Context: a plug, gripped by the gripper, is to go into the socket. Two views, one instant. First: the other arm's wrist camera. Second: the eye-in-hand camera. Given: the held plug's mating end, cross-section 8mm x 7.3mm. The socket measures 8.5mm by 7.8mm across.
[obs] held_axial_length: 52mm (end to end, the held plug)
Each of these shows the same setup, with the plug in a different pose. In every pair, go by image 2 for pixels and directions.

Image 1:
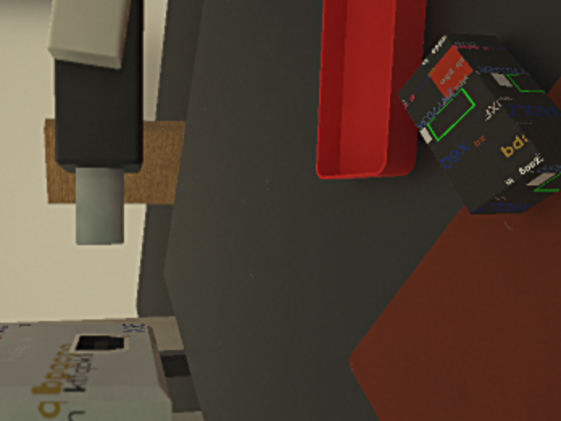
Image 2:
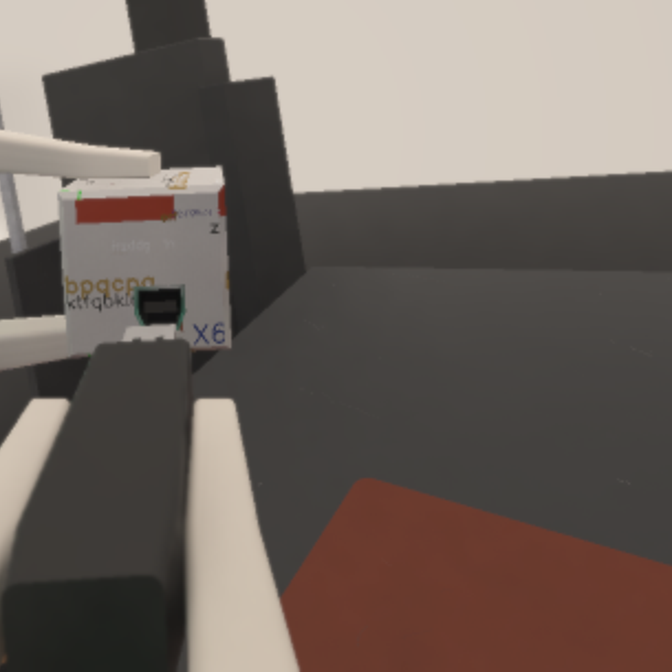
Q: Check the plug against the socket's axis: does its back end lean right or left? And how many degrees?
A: 0.0°
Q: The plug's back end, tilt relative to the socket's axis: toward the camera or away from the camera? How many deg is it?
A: 0.0°
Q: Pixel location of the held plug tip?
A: (152,346)
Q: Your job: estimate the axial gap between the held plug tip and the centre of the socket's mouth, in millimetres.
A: 16.4 mm

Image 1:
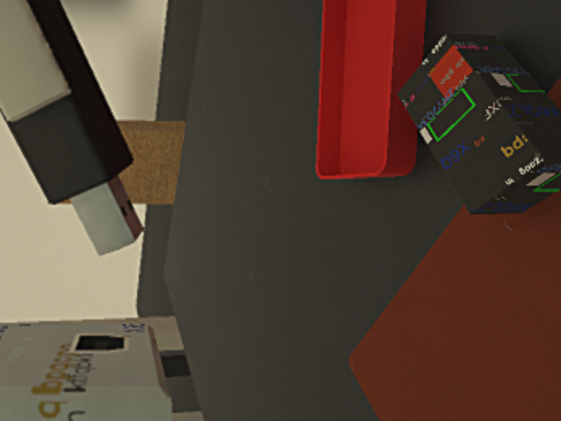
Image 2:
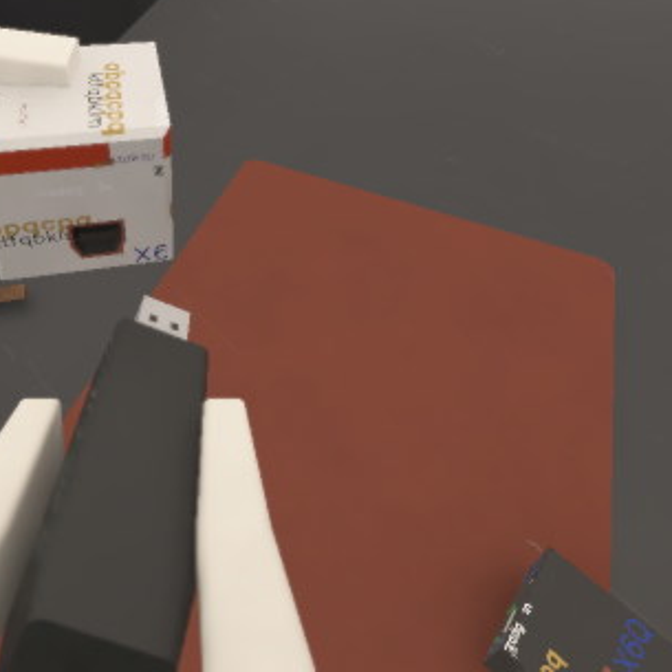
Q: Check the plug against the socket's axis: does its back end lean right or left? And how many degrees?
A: left, 11.5°
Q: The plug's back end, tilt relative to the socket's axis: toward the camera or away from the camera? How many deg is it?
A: toward, 25.8°
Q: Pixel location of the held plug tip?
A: (159,321)
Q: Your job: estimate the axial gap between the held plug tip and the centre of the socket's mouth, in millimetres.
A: 16.1 mm
